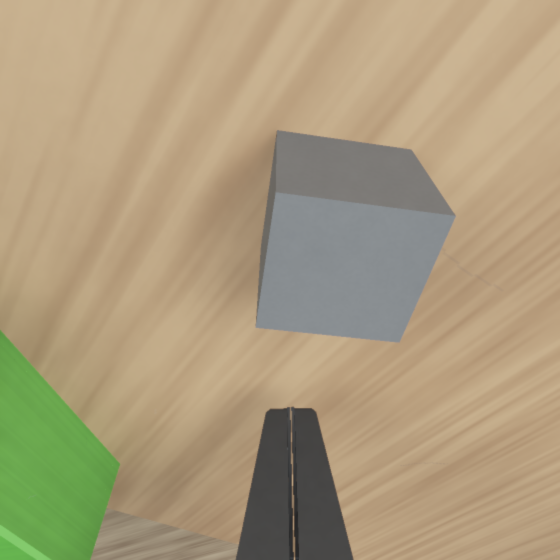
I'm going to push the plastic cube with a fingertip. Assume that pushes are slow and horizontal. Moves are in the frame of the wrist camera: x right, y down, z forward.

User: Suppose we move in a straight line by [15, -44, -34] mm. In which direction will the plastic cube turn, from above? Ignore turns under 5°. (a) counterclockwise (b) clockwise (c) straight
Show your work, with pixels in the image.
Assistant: The push goes from [290, 414] to [371, 247].
In the image, it goes mostly up.
The center of mass is at [337, 234].
The push's line passes right of the center of mass.
Pushing up, right of the center of mass, turns it counterclockwise.
Answer: a
